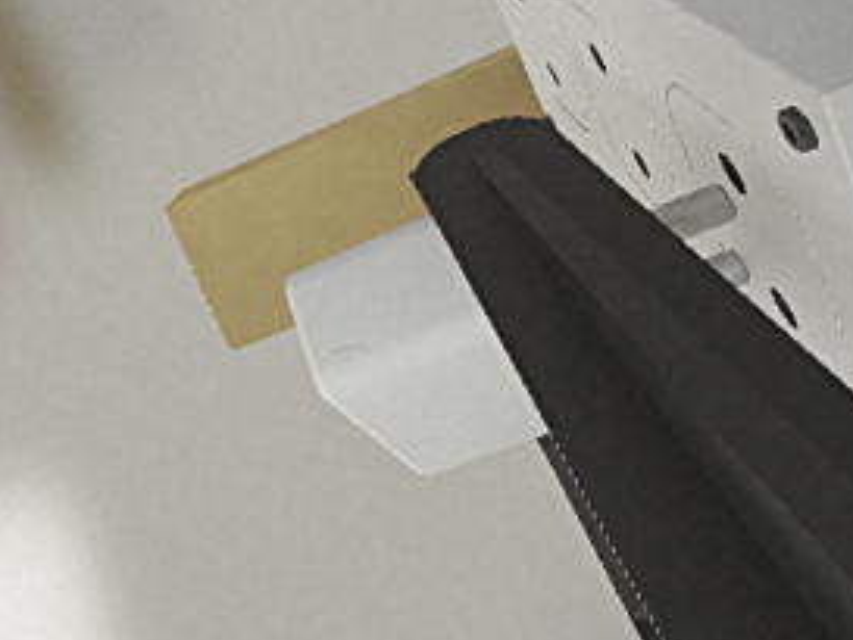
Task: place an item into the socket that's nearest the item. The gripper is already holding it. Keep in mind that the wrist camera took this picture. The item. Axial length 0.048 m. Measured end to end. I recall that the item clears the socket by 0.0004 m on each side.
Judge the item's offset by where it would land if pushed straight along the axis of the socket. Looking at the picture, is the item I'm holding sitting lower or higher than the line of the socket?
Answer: higher
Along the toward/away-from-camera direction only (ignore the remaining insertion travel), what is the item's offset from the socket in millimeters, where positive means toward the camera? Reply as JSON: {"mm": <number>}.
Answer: {"mm": -2.4}
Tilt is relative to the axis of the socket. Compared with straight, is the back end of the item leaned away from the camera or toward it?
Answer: Away from the camera
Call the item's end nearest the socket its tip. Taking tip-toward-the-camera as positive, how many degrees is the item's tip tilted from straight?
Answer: 5 degrees
